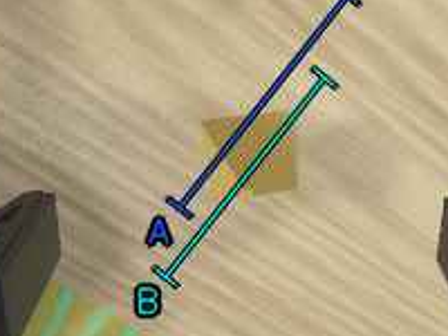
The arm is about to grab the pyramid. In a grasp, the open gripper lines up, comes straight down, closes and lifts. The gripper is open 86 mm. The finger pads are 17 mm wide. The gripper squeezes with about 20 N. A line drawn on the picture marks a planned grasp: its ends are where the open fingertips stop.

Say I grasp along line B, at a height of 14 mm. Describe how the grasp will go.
It slips out of the fingers as they lift.
